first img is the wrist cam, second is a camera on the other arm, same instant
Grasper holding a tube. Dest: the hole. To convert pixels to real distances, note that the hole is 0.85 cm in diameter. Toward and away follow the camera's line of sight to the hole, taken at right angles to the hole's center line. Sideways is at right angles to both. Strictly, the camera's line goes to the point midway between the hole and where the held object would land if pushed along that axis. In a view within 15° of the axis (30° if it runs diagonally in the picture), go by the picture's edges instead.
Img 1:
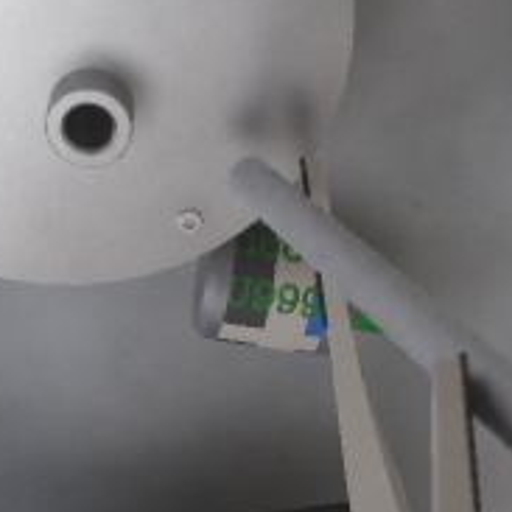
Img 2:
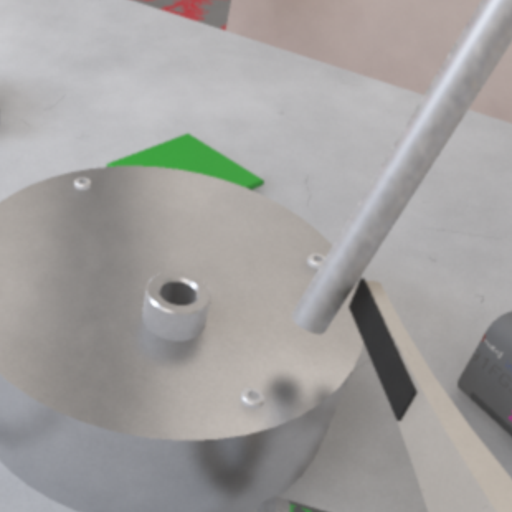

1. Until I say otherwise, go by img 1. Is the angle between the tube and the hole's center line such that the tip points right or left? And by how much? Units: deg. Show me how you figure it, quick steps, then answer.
Tip at [249, 178]
50 mm back along its center line: [354, 268]
If it were straight, that would be at [264, 332]
The difference has a component of 86.9 px right
At about 6.91 px/mm, that's 86.9 / 6.91 = 12.6 mm
Its rear end leans asin(12.6 / 50) = 15° that way, so its tip points left
Answer: Left, 15°
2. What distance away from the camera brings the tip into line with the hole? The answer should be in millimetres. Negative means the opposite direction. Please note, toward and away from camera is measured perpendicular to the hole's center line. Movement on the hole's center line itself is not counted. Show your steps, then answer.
Img 1: tip at [249, 178], hole at [88, 129]
Img 2: tip at [308, 322], hole at [178, 291]
Let g be the gap along the axis, d the offset away from img 1's camera, and s the offset to the right in img 1
s ≈ 27.6 mm
In img 1 it looks 4.4 mm out along the axis: 0.42 g + 0.9 d - 0.12 s = 4.4
In img 2 it looks -1.5 mm out along the axis: 0.75 g - 0.66 d + 0.06 s = -1.5
Solving: g = 2.4 mm, d = 7.5 mm
Answer: -7.5
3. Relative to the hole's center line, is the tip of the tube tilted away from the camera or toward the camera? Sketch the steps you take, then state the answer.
Tip at [249, 178]
50 mm back along its center line: [354, 268]
If it were straight, that would be at [264, 332]
The difference has a component of 55.9 px toward the camera
At about 5.94 px/mm, that's 55.9 / 5.94 = 9.4 mm
Its rear end leans asin(9.4 / 50) = 11° that way, so its tip points away from the camera
Answer: Away
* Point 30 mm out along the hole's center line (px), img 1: [78, 211]
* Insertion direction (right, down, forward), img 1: [-0.08, -0.54, 0.84]
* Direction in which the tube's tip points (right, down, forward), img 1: [-0.34, -0.36, 0.87]
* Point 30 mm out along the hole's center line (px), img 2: [199, 183]
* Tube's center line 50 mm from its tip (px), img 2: [440, 111]
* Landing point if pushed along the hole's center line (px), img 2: [305, 330]
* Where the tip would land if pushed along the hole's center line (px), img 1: [248, 171]
